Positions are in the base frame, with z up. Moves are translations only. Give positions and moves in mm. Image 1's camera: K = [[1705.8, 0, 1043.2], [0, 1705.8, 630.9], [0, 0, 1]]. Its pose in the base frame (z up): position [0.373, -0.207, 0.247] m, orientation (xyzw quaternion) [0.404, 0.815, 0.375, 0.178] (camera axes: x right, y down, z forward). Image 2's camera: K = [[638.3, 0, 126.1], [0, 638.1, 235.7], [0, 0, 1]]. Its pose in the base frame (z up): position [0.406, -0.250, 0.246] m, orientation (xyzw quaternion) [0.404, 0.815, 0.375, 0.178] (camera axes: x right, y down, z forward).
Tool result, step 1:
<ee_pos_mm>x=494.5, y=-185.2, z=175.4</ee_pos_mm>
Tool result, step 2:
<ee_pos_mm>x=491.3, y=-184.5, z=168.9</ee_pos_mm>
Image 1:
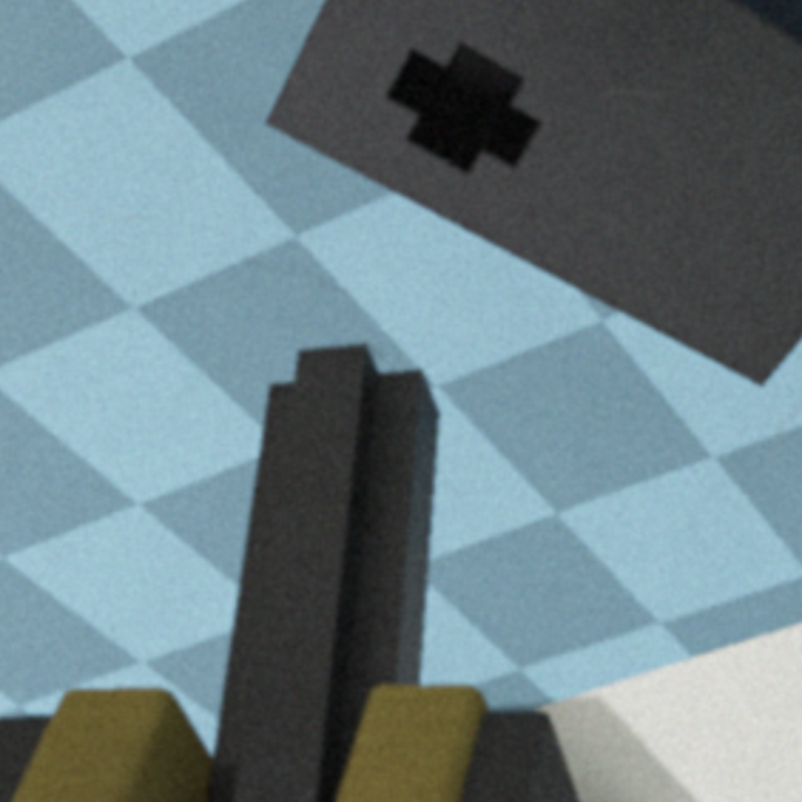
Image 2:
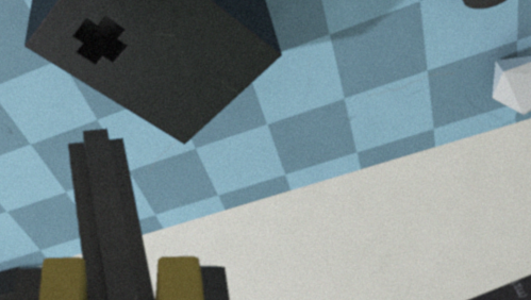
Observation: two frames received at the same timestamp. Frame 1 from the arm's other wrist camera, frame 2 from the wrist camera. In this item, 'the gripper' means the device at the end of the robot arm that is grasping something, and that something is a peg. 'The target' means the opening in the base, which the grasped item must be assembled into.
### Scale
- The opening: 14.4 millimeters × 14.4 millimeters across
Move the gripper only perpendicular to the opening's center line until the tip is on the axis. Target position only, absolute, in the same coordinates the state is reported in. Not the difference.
x=490.3, y=-184.7, z=168.9
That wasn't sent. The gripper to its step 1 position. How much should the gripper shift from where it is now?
x=3.2, y=-0.7, z=6.5
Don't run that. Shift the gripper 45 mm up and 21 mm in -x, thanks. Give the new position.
x=470.3, y=-184.5, z=213.9
